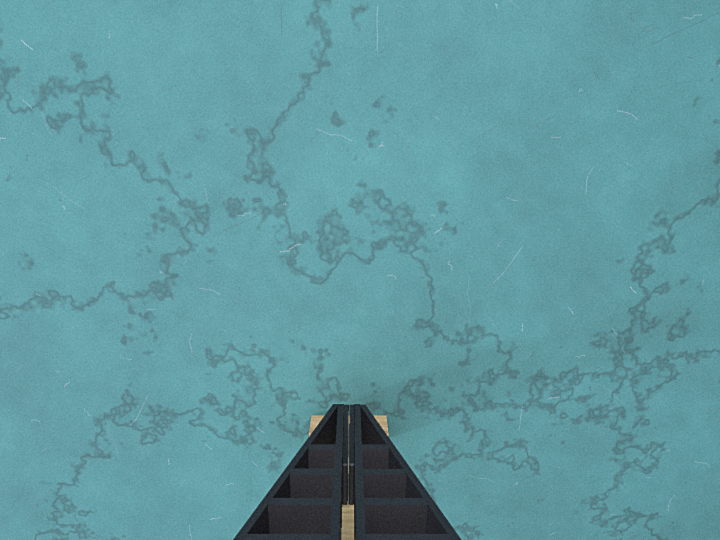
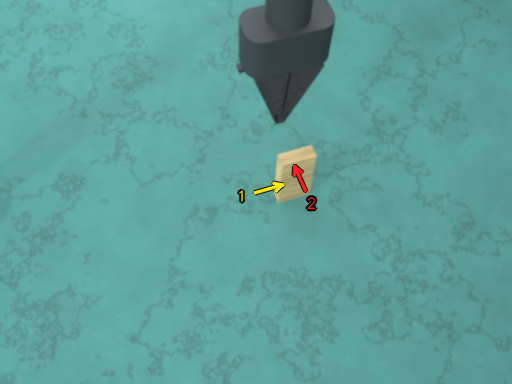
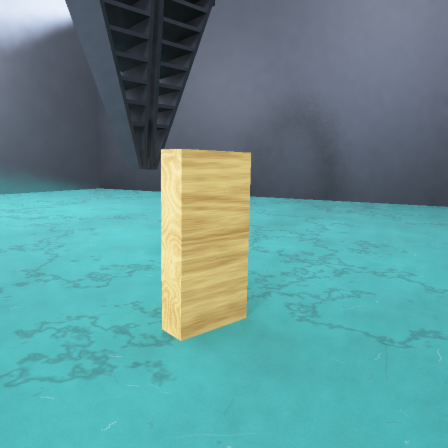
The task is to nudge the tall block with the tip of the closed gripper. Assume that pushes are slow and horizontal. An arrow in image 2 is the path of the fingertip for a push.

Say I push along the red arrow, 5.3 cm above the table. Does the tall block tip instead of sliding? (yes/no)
yes
